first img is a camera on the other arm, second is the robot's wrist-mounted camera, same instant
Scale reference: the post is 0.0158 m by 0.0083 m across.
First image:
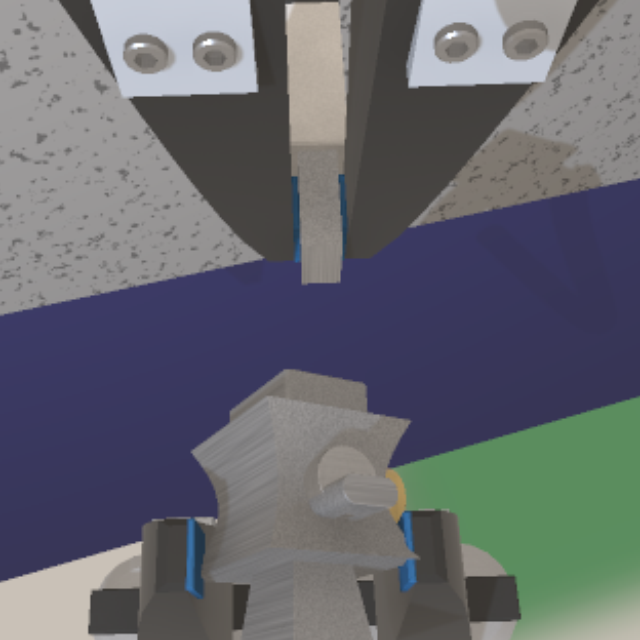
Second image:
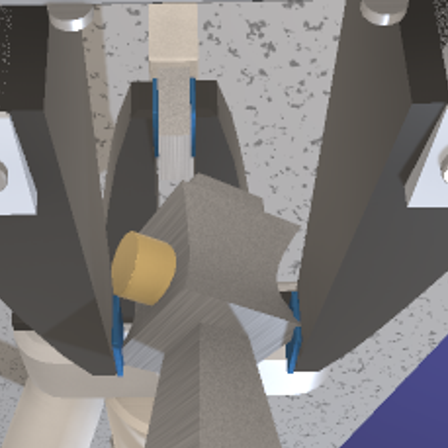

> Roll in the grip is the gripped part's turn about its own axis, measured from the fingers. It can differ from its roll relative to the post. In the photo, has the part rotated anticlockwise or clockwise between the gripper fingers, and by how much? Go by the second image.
It has rotated 30° clockwise between the fingers.

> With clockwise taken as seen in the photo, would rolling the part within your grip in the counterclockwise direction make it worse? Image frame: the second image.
No

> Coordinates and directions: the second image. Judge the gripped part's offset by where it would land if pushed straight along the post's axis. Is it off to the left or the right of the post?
right

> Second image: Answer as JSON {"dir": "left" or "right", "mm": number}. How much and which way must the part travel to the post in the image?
{"dir": "left", "mm": 6.6}

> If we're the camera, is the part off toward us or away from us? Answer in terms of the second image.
toward us

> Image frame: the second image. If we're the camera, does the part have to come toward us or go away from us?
away from us

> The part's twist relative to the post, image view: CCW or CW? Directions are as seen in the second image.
CW
